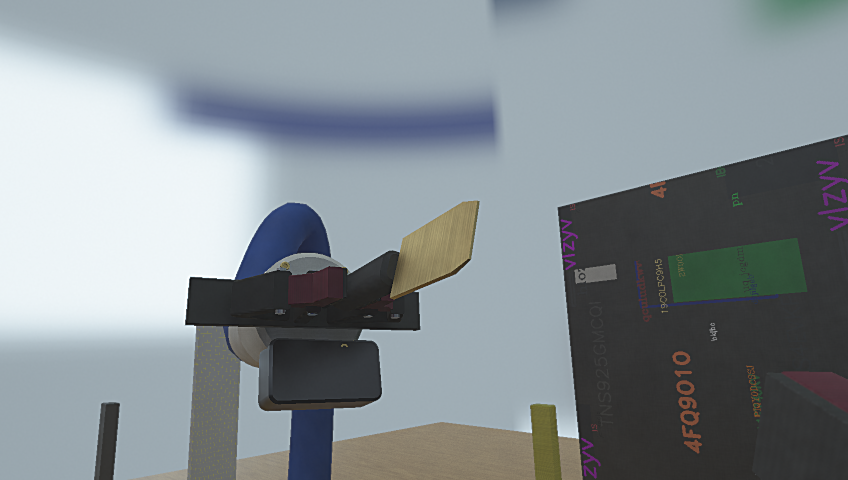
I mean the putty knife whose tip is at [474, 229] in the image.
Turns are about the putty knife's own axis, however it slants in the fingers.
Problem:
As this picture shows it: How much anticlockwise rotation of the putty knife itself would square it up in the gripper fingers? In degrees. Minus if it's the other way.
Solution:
15.3

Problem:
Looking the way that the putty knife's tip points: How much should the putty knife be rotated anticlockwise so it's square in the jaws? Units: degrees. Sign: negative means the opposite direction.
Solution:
-15.3

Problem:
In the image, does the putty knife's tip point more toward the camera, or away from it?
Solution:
toward

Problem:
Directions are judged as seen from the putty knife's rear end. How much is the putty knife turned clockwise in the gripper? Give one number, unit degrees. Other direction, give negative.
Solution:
-15.3

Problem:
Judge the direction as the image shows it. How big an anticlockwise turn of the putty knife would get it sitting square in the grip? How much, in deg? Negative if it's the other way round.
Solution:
15.3
